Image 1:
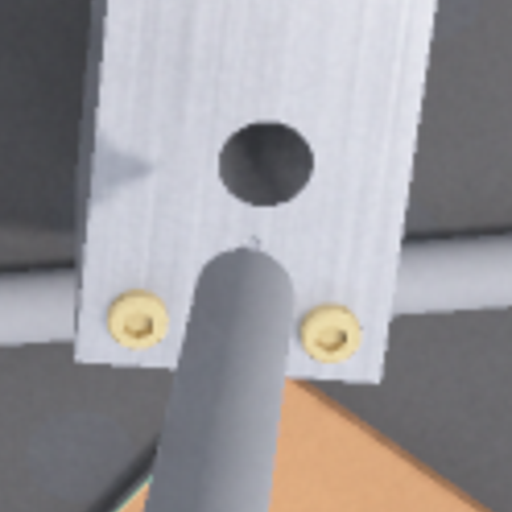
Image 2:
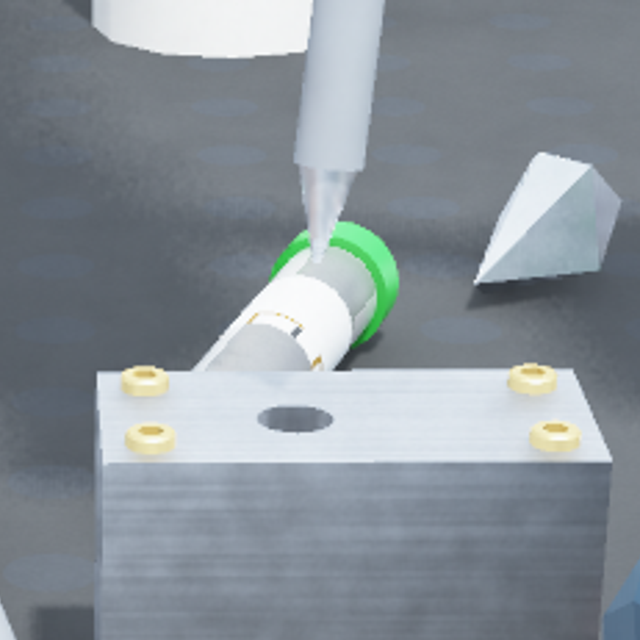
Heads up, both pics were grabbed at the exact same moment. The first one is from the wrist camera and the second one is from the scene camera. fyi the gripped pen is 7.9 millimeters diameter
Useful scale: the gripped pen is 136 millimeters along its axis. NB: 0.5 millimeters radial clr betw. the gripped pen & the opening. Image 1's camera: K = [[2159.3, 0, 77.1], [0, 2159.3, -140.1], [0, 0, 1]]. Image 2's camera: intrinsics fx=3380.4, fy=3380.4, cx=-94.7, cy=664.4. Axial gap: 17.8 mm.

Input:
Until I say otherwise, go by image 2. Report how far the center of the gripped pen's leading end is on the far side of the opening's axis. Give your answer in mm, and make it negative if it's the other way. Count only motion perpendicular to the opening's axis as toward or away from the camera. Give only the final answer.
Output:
2.8
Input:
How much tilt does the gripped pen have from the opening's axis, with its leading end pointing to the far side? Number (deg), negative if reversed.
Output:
-9
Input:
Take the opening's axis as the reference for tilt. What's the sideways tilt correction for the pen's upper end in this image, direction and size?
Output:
Left, 5°
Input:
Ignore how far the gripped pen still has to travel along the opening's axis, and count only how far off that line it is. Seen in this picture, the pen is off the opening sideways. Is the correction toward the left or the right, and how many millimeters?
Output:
Toward the left, 1.7 mm
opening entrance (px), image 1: (265, 164)
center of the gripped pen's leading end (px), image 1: (254, 240)
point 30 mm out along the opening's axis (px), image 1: (295, 341)
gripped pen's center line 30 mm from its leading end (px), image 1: (224, 407)
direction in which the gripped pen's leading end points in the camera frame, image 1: [0.15, -0.22, 0.96]
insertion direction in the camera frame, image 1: [0.00, -0.33, 0.94]
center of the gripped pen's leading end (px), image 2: (316, 262)
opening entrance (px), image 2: (295, 418)
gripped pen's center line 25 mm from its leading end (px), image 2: (343, 39)
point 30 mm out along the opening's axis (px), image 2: (304, 164)
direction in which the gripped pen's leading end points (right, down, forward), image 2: [-0.09, 0.96, 0.28]
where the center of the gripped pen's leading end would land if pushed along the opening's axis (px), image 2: (310, 410)
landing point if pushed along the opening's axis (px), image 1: (240, 142)
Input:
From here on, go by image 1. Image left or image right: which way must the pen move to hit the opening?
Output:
Image right
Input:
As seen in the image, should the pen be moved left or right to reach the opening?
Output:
Right
